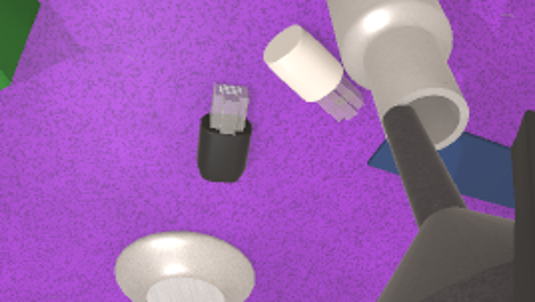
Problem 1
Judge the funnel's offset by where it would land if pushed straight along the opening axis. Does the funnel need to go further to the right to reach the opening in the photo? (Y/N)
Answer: Y

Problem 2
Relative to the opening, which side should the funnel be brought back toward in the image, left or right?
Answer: Right

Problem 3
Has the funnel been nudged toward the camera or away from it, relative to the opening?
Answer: Toward it

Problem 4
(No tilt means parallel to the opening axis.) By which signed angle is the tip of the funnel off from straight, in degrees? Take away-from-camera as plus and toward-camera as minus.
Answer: +5°

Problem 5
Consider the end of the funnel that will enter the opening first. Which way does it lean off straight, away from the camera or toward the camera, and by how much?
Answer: Away from the camera, 5°

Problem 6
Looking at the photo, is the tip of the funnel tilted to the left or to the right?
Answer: To the left.

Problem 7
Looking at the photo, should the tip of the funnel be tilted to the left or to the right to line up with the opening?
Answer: To the right.

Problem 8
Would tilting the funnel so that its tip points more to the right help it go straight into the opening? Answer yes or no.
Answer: yes
